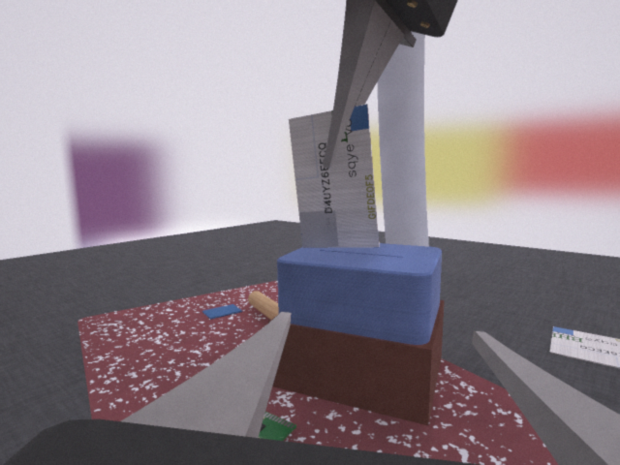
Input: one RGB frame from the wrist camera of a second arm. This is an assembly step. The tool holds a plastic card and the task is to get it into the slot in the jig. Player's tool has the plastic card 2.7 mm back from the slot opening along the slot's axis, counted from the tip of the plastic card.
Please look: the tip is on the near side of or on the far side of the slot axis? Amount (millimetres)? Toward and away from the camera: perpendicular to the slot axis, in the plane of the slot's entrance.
Unclear from this view: somewhere between 6.0 mm to the near side and 7.0 mm to the far side. I'd look again from closer, or from another side.
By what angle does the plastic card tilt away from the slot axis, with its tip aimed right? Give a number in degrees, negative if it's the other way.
6
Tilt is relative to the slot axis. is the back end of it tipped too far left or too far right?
left
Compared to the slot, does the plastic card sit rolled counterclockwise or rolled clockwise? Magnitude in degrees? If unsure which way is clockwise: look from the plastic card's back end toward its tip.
Clockwise, 4 degrees
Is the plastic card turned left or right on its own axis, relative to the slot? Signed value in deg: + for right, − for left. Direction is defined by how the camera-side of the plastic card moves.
-4
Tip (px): (339, 247)
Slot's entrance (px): (359, 253)
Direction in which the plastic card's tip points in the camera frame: [0.11, 0.98, 0.15]
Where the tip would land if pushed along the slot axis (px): (339, 251)
